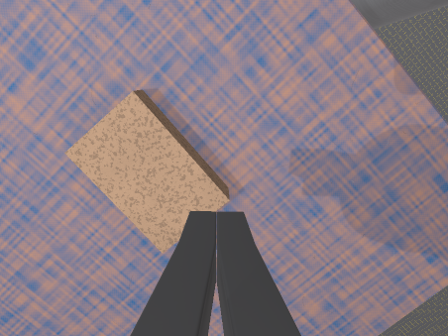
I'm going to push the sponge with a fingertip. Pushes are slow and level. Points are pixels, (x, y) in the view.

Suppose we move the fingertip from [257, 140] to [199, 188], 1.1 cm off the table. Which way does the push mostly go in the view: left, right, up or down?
left

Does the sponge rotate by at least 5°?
Yes.
